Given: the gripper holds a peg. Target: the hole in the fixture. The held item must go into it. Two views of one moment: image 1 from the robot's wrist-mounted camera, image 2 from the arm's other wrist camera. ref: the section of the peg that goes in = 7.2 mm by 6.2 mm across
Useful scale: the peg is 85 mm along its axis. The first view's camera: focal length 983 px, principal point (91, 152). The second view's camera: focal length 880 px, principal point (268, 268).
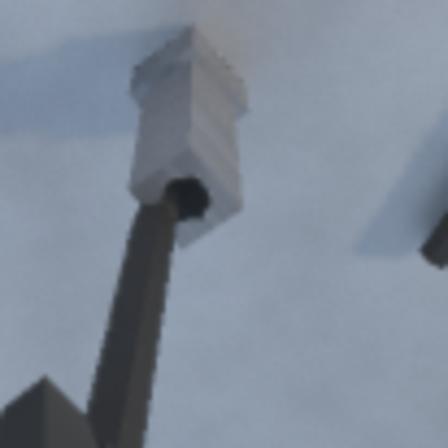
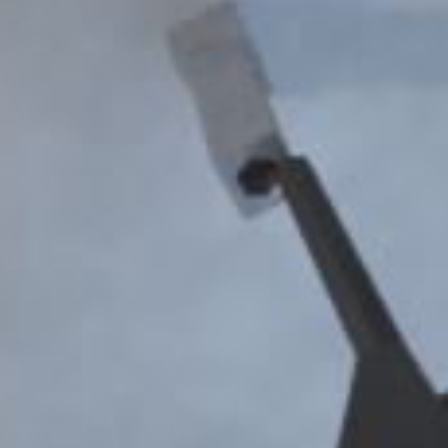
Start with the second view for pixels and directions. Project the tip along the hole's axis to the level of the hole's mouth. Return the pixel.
(291, 166)
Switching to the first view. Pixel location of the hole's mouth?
(185, 199)
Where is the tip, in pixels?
(154, 222)
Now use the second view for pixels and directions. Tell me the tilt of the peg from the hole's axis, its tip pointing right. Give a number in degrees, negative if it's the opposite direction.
-2
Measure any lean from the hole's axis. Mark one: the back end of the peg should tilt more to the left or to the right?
left
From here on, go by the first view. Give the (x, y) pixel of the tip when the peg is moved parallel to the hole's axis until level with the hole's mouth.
(154, 216)
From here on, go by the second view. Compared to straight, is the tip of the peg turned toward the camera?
Yes
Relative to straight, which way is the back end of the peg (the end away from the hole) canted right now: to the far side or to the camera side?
Far side
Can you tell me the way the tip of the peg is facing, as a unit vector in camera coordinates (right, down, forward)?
[-0.22, -0.58, 0.79]
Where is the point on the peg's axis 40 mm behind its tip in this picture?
(368, 323)
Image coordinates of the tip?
(293, 171)
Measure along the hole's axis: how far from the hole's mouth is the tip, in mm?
2.0 mm
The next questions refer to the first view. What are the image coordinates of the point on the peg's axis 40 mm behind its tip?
(123, 377)
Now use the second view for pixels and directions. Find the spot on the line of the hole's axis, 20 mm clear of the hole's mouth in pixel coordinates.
(283, 242)
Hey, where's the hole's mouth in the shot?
(260, 177)
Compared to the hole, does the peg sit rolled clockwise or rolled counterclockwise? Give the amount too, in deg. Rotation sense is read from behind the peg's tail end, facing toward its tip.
0°
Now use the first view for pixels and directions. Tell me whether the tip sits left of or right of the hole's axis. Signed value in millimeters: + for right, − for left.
-4.5
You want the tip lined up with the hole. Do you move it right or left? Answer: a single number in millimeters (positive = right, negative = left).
4.5
